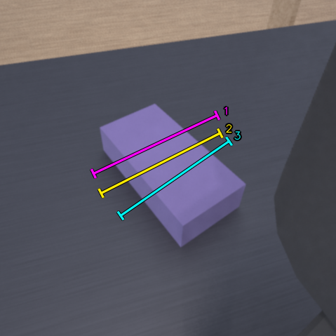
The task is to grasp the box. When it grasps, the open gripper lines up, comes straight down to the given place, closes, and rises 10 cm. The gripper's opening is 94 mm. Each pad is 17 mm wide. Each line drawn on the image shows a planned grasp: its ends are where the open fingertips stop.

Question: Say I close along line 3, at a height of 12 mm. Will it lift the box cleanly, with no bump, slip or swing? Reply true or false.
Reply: true
